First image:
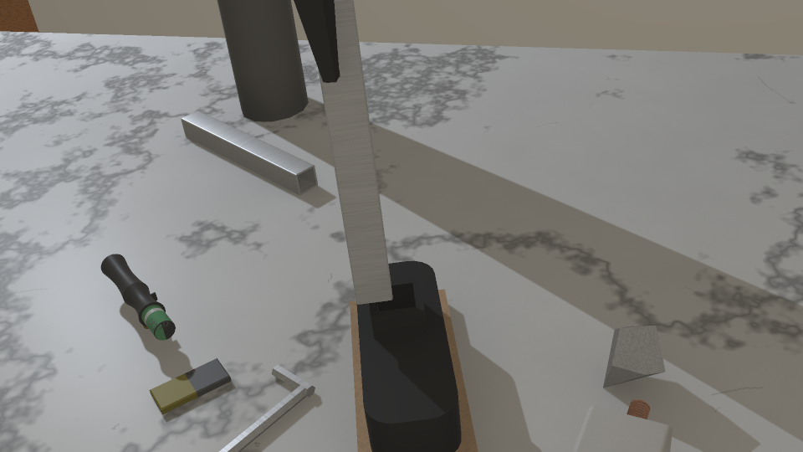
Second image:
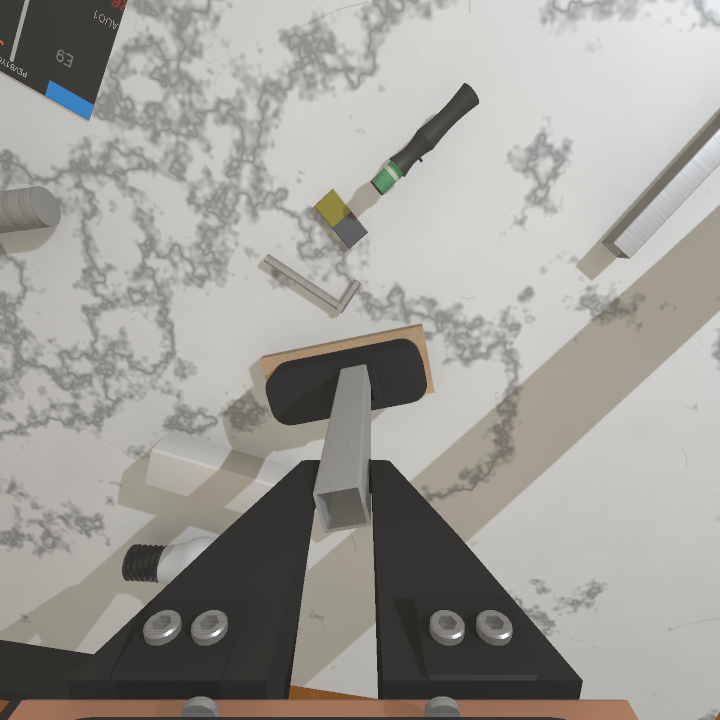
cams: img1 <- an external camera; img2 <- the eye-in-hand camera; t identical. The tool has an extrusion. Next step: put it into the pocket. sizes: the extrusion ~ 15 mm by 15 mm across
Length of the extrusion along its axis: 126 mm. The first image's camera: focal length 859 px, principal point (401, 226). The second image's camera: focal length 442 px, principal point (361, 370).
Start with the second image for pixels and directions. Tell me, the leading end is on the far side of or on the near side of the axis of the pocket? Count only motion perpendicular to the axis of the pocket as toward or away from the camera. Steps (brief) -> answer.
The second image: leading end at (355, 378), pocket at (358, 390)
The first image: leading end at (373, 291), pocket at (395, 297)
Let g be the gap along the axis, d the offset away from the second image's camera, and s the offset to the right in the second image
s ≈ -2.3 mm
In the second image it looks -6.4 mm out along the axis: 0.34 g + 0.94 d + 0.01 s = -6.4
In the first image it looks 3.6 mm out along the axis: 0.78 g - 0.19 d + 0.59 s = 3.6
Solving: g = 4.3 mm, d = -8.3 mm
So: Near side
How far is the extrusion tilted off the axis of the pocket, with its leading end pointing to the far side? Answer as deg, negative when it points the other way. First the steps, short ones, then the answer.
Leading end at (355, 378)
50 mm back along its center line: (352, 412)
If it were straight, that would be at (351, 412)
The difference has a component of 0.2 px to the near side
At about 1.99 px/mm, that's 0.2 / 1.99 = 0.1 mm
Its back end leans asin(0.1 / 50) = 0° that way
So: 0
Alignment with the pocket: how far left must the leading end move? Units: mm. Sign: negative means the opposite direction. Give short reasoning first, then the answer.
Leading end at (355, 378), pocket at (358, 390)
Gap along the axis ≈ 4.3 mm
Pushed straight in, it lands at (356, 376)
Its miss has a component of 3.9 px left
Scale that way ≈ 1.71 px/mm
Offset = 3.9 / 1.71 = 2.3 mm
So: -2.3
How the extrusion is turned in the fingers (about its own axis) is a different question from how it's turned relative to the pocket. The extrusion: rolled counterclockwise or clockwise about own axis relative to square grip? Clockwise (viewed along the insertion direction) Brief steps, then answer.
Across its leading end, its midline runs from (343, 381) to (368, 376)
Square in the fingers, that would run from (342, 378) to (368, 378)
So it's rolled about 12° counterclockwise
So: Counterclockwise
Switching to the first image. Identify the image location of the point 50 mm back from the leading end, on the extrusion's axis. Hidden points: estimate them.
(358, 188)
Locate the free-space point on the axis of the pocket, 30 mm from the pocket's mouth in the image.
(387, 238)
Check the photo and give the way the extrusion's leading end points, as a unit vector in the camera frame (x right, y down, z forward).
[0.10, 0.83, 0.56]
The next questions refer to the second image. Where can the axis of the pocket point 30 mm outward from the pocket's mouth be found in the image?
(356, 409)
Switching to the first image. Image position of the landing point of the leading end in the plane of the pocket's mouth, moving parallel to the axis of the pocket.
(374, 299)
